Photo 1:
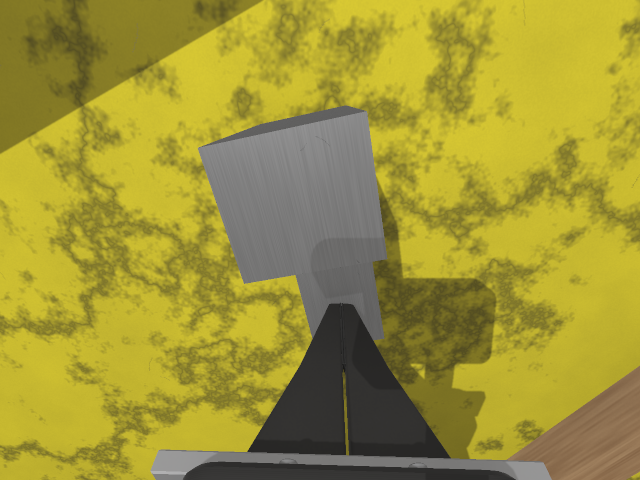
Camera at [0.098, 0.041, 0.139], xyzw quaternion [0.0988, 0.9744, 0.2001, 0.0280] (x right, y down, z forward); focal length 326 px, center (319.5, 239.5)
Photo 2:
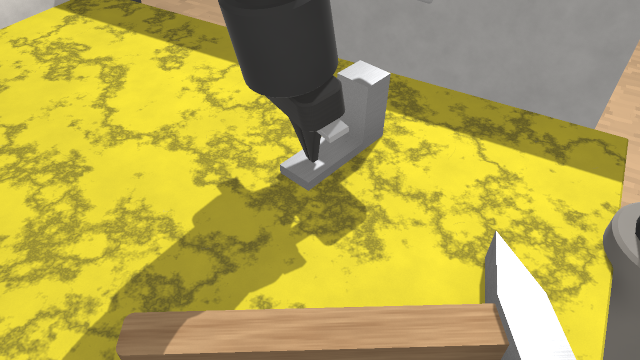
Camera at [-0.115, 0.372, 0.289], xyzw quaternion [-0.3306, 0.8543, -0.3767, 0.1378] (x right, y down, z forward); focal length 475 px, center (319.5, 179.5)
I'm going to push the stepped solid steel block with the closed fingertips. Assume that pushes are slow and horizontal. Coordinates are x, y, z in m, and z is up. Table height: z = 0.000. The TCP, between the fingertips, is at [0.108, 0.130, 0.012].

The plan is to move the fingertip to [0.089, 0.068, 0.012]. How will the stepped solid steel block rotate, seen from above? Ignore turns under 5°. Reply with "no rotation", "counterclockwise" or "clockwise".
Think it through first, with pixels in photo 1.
The push goes from [340, 307] to [361, 168].
In photo 1, it goes mostly up.
The center of mass is at [316, 205]. Projected to the push's height, it's at [317, 193].
The push's line passes right of the center of mass.
Pushing up, right of the center of mass, turns it counterclockwise.
Answer: counterclockwise

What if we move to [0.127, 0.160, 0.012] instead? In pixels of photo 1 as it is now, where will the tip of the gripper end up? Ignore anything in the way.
[315, 362]

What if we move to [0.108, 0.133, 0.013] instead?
[342, 313]

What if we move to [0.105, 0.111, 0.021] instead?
[339, 281]

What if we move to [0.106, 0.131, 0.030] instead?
[346, 334]

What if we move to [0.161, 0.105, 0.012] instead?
[215, 282]
